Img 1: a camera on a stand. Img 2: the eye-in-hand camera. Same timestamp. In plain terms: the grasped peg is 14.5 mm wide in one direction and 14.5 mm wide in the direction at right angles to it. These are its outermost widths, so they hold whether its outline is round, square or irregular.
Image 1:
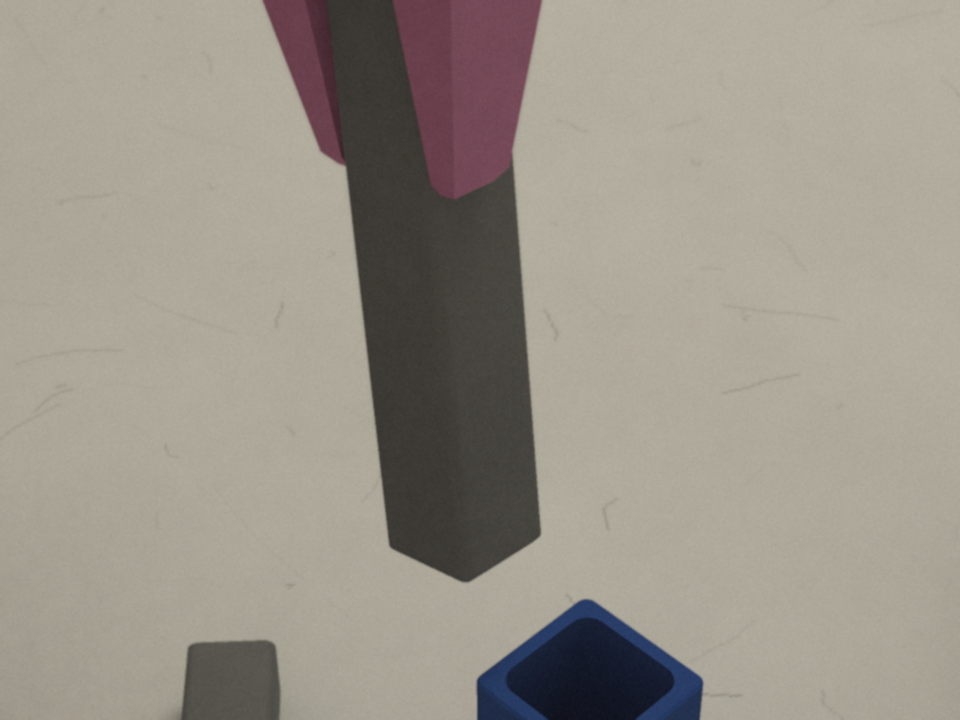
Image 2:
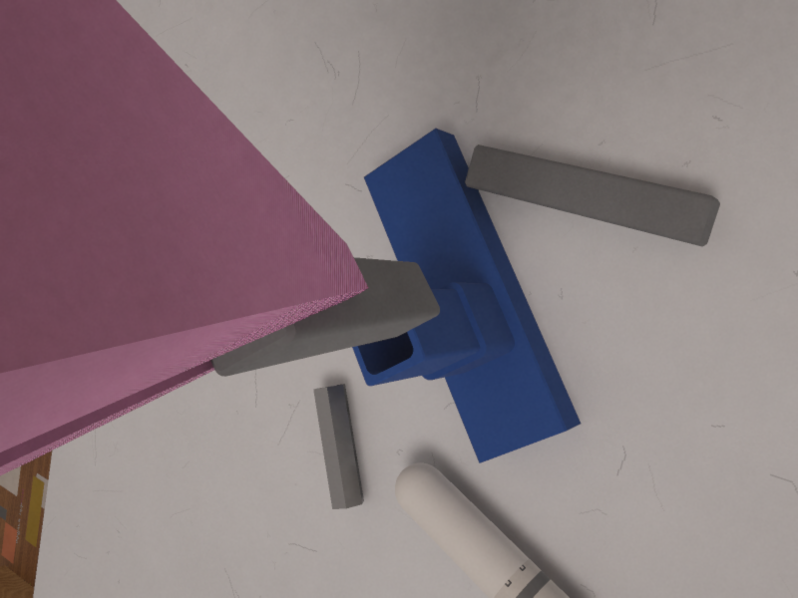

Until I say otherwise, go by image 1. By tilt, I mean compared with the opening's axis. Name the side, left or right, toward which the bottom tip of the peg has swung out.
right
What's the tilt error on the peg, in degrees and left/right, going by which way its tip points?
4° right
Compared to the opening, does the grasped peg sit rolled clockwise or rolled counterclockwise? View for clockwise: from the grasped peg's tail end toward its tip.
counterclockwise
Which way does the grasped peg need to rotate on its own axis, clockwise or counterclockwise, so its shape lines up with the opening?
clockwise
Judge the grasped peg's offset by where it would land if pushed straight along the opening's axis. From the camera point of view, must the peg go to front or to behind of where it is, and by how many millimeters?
To front, 11 mm
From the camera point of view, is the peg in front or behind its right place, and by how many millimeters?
Behind, 11 mm
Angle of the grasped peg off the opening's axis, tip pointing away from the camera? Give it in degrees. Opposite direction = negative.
-13
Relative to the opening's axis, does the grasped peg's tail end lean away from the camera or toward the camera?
away
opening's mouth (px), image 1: [589, 680]
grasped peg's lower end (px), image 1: [465, 545]
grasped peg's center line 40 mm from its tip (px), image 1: [438, 253]
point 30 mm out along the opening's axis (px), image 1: [596, 507]
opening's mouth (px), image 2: [381, 338]
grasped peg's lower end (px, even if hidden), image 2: [405, 299]
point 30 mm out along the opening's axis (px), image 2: [311, 346]
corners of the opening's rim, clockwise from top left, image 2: [349, 323], [393, 298], [416, 355], [369, 377]
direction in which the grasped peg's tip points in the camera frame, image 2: [0.32, -0.03, 0.95]
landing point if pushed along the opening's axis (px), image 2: [431, 298]
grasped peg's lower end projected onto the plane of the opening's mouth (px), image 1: [466, 615]
